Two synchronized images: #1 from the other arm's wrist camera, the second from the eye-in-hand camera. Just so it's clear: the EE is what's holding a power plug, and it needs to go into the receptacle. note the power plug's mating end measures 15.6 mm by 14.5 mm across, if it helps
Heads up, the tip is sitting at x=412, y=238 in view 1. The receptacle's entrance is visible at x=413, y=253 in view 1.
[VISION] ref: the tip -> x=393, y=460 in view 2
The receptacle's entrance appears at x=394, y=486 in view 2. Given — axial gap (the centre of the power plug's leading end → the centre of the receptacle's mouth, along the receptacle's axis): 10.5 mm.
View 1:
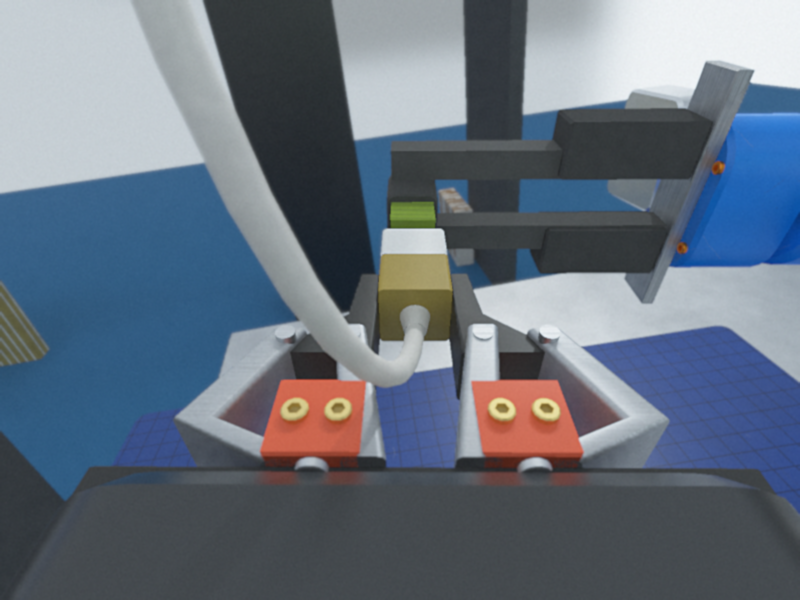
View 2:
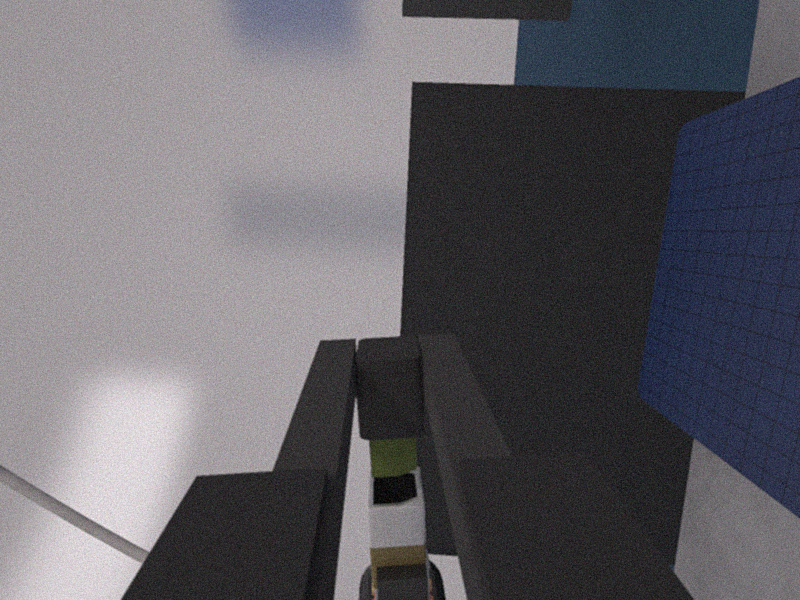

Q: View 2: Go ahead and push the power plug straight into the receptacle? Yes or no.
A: Yes. It's lined up and straight, so slide it straight in.
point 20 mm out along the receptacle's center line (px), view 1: x=412, y=225
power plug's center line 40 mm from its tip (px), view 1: x=411, y=192
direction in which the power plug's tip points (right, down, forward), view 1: [-0.01, 0.61, -0.79]
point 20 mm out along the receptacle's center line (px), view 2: x=392, y=435
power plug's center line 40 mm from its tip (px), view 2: x=387, y=349
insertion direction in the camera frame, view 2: [0.04, 0.95, 0.30]
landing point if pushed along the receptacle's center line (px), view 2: x=395, y=486
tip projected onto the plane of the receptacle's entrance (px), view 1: x=413, y=253
